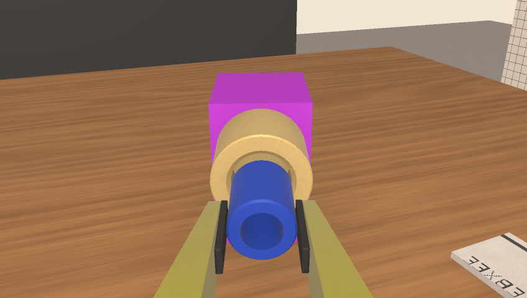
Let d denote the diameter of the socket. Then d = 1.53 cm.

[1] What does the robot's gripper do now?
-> It's lined up and straight, so guide it straight in.
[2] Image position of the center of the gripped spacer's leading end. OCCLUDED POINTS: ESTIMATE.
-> (261, 187)
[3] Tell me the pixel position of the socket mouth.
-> (261, 183)
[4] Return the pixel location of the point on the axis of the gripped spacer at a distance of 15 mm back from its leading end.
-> (261, 220)
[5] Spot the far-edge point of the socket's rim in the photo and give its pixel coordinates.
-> (261, 209)
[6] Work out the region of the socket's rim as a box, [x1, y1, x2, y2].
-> [231, 155, 291, 209]
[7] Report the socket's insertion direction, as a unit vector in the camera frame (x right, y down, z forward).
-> [-0.01, -0.40, 0.92]
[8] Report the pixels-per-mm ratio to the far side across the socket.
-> 3.5
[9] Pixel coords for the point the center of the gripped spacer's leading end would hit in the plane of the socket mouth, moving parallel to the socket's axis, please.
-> (261, 183)
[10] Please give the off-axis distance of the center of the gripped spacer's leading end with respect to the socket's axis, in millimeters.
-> 0.2 mm
